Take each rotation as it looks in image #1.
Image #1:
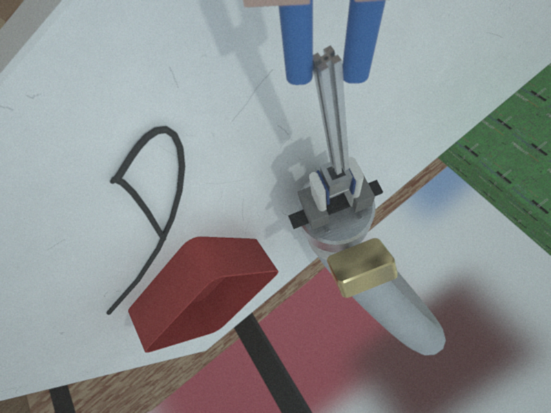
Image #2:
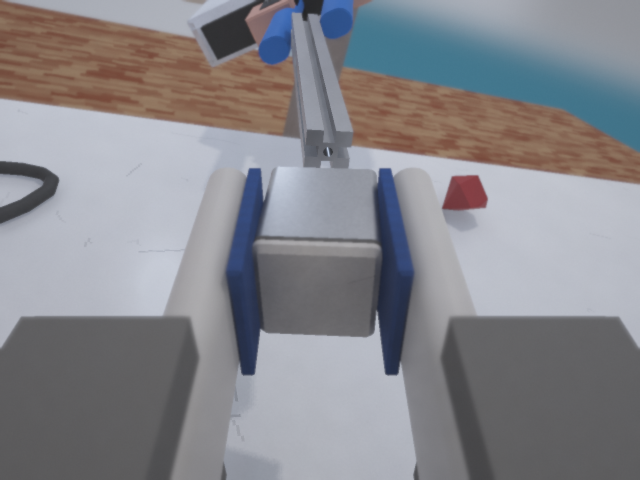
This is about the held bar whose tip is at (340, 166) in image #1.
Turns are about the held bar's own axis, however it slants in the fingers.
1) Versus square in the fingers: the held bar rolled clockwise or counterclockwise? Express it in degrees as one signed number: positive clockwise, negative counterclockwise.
-28
